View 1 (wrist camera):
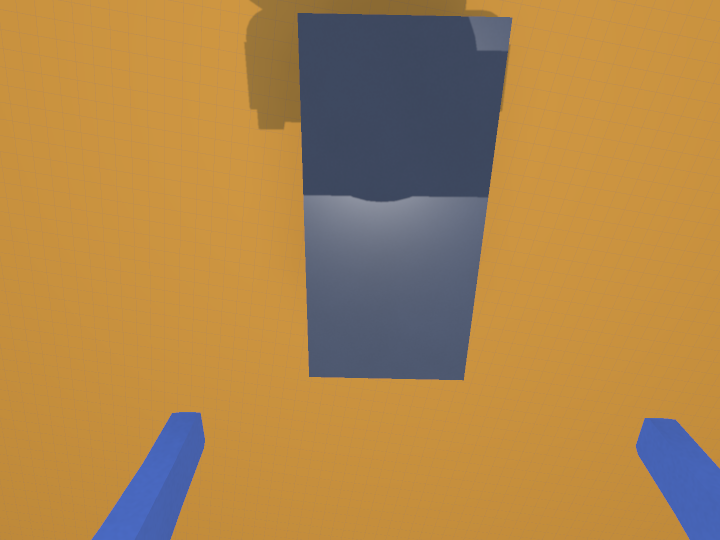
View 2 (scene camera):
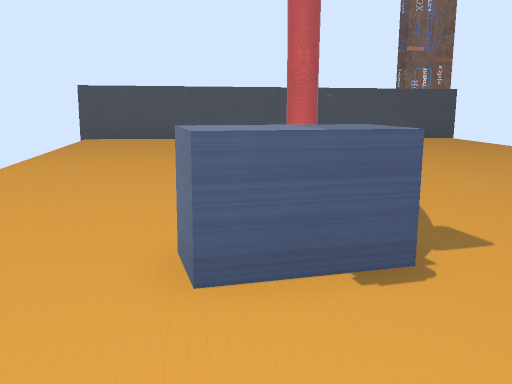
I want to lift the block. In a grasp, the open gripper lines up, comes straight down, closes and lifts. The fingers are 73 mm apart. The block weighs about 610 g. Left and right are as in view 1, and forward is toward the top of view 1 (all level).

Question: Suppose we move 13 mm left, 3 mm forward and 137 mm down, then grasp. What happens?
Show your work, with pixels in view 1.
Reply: Open fingertips: (269, 187) and (444, 189)
Their height above the table: 43 mm
Way in: a finger hits the block at (470, 210).
Answer: A finger hits the block on the way in.

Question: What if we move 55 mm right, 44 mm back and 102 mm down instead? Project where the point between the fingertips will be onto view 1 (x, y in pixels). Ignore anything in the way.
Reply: (528, 330)

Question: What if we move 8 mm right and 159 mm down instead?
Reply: (403, 181)
